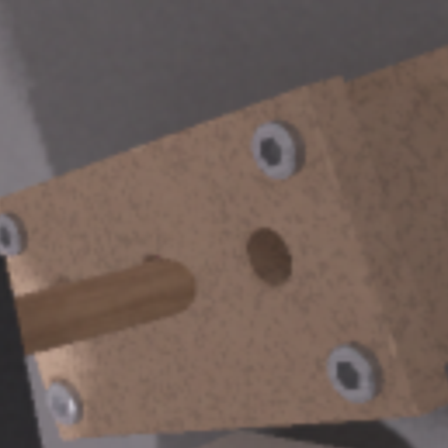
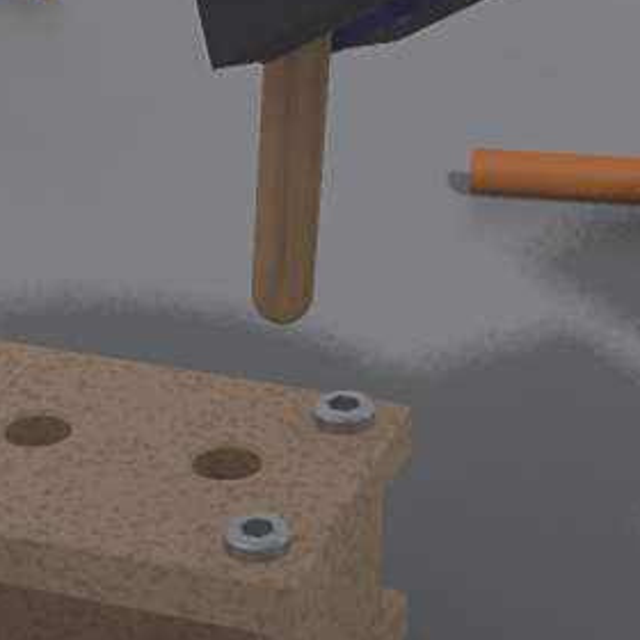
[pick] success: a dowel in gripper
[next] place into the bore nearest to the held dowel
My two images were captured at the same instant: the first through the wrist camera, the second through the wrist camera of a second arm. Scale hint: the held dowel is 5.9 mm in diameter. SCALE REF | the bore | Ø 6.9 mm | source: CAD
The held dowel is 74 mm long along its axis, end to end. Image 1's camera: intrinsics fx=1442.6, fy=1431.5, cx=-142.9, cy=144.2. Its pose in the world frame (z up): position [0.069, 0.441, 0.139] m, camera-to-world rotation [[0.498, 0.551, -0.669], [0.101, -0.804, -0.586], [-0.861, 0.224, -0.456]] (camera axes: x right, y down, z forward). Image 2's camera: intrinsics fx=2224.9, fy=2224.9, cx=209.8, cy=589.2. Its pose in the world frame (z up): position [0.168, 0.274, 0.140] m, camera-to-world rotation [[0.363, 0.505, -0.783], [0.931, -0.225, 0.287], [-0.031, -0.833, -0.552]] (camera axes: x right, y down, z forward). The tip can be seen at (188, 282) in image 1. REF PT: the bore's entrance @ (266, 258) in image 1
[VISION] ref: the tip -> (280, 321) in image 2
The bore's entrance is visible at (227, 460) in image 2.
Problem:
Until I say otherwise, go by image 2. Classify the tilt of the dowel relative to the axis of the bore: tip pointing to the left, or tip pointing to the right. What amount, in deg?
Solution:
left, 4.0 deg

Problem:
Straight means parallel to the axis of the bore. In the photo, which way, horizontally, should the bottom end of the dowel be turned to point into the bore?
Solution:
Right

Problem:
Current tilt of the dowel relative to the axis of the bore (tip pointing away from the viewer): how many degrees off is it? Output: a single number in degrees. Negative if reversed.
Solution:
-2.5

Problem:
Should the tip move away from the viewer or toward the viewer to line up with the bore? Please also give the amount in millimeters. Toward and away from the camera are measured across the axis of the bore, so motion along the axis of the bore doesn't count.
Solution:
away, 1.3 mm

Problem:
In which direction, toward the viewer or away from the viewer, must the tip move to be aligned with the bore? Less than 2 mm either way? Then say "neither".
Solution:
neither

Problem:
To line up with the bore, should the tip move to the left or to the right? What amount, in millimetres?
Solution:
left, 5.5 mm
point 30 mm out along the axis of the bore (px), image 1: (51, 333)
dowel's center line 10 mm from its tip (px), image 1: (113, 301)
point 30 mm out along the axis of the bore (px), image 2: (218, 175)
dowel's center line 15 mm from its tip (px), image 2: (290, 169)
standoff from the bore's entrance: 15.7 mm
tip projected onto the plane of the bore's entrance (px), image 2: (283, 465)
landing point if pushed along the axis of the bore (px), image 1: (297, 243)

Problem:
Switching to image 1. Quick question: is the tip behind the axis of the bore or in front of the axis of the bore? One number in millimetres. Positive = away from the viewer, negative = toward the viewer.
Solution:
-5.6

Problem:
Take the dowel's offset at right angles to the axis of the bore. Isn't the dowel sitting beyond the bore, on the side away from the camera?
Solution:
No
